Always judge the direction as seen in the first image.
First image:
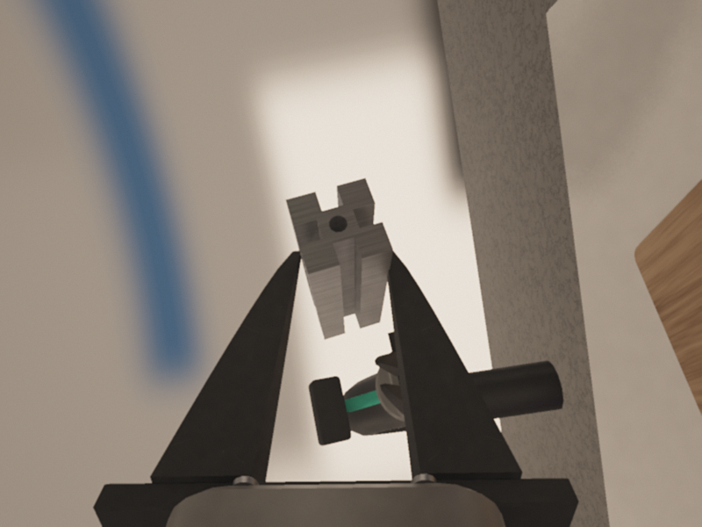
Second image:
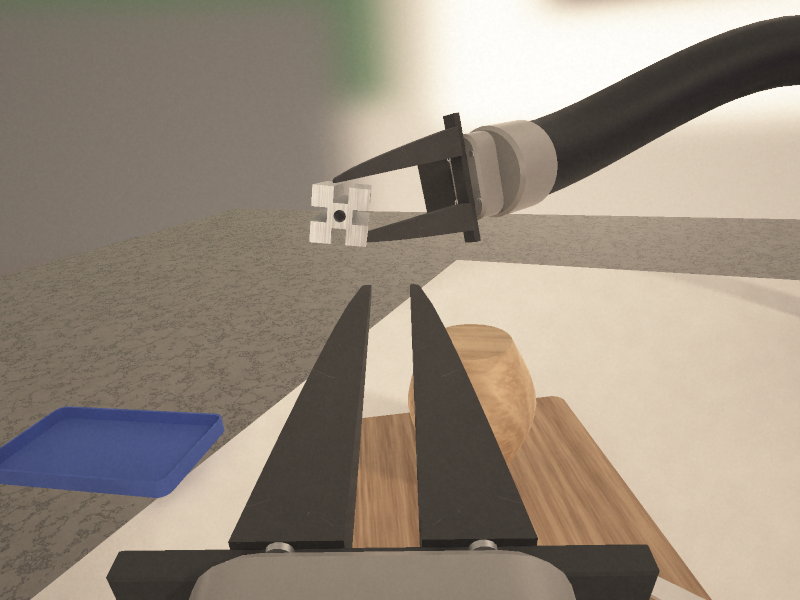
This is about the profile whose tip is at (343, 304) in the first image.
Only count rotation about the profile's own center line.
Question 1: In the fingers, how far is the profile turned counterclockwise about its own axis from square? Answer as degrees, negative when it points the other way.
17
